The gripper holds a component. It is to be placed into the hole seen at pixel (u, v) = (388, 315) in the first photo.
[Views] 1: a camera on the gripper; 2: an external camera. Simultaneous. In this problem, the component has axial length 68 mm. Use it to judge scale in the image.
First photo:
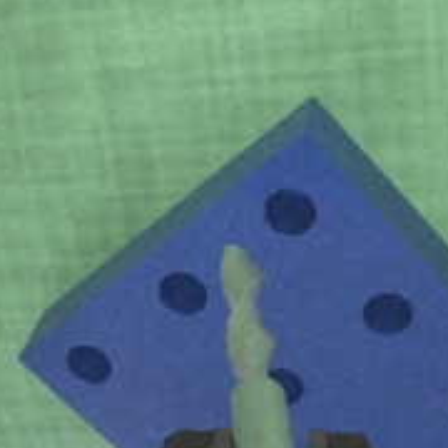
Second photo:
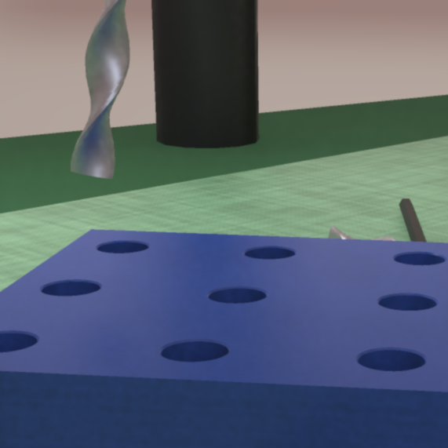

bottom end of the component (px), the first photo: (241, 259)
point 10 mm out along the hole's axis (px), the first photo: (387, 343)
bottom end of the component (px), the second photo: (91, 174)
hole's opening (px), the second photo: (269, 252)
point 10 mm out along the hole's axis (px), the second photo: (269, 201)
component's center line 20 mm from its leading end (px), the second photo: (106, 65)
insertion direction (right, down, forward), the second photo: [-0.02, 0.96, 0.29]
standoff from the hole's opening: 15.1 mm
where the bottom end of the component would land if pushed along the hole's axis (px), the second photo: (95, 254)
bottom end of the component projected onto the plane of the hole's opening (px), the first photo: (253, 221)

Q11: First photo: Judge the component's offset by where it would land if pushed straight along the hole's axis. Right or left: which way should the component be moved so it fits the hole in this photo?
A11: right

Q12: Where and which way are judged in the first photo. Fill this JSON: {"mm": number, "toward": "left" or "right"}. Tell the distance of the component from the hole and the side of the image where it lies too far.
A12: {"mm": 28.0, "toward": "left"}

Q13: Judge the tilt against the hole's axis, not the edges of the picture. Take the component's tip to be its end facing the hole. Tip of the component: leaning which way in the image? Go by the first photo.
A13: Left

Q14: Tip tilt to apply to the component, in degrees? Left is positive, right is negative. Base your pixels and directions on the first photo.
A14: -11°

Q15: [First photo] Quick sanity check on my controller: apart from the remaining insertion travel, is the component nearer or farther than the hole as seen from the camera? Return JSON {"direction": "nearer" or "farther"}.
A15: {"direction": "nearer"}

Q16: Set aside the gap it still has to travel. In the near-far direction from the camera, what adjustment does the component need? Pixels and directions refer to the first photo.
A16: Move it farther from the camera.

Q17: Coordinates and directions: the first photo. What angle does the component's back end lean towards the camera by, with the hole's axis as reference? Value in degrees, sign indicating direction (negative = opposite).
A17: -1

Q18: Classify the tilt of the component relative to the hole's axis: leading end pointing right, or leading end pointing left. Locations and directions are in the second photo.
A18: left

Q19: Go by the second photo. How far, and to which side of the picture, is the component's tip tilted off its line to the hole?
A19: 10° to the left

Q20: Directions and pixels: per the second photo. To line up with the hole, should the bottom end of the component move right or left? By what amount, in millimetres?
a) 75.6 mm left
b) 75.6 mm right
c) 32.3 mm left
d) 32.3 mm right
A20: d

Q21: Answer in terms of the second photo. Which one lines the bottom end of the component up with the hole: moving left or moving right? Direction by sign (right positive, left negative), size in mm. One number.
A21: 32.3
